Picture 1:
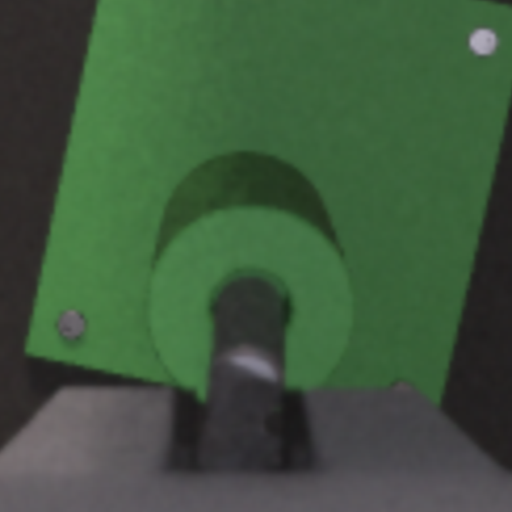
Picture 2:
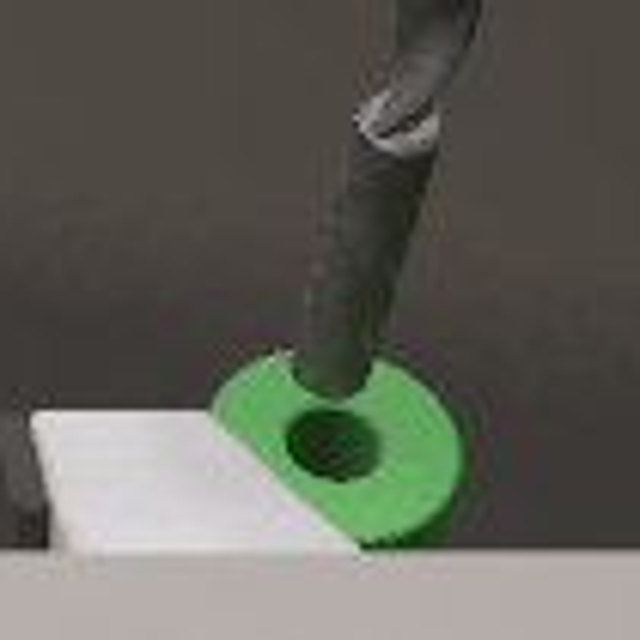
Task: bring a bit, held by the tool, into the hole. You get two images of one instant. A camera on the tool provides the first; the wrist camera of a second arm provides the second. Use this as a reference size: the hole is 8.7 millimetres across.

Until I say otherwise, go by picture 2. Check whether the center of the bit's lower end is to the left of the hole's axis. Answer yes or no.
Yes

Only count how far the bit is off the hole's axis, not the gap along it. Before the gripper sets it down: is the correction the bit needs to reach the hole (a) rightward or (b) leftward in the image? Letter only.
a

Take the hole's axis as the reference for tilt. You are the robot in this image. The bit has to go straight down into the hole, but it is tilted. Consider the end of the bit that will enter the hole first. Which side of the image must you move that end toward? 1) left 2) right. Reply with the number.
2
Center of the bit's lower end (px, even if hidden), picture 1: [249, 308]
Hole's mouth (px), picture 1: [250, 311]
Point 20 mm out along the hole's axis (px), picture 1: [253, 345]
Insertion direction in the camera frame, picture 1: [0.00, -0.13, 0.99]
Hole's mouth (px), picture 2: [334, 441]
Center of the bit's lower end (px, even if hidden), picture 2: [327, 374]
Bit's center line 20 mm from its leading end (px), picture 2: [371, 225]
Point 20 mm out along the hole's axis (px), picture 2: [367, 292]
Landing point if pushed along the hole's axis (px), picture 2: [313, 438]
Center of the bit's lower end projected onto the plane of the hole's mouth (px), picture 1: [248, 294]

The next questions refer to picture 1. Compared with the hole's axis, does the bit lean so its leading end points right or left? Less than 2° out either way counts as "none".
none
